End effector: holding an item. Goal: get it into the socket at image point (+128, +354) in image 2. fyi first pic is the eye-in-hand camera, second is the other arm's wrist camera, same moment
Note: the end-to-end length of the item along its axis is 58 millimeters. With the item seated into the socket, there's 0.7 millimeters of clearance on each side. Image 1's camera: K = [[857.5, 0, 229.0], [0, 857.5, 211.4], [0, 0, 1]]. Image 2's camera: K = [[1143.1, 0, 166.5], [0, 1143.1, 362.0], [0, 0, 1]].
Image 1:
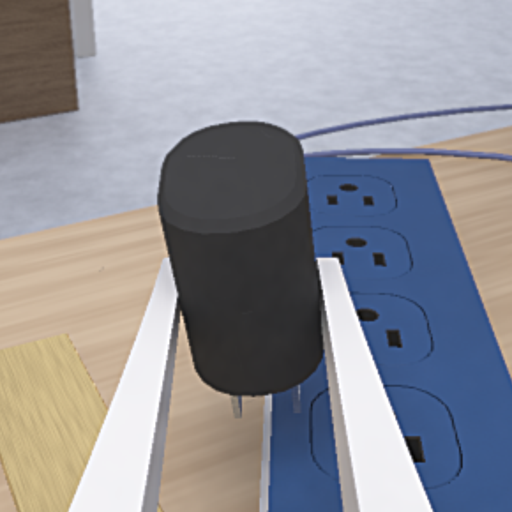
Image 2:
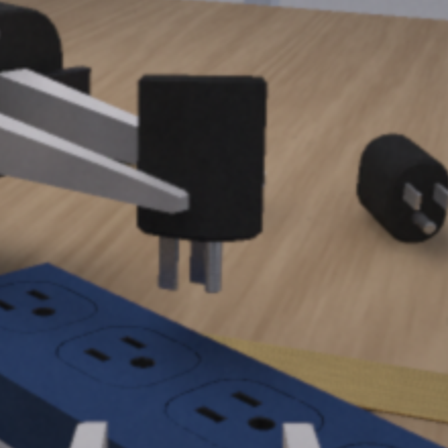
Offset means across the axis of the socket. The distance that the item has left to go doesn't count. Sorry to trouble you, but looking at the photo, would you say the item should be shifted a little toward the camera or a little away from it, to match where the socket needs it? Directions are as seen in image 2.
toward
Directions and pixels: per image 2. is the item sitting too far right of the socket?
yes
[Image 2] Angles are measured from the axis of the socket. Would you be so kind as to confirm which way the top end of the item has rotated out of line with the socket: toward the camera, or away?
Away
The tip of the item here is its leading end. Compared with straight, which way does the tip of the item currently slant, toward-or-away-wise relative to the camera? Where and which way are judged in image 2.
Toward the camera
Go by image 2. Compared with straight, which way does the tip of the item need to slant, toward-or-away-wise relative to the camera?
Away from the camera
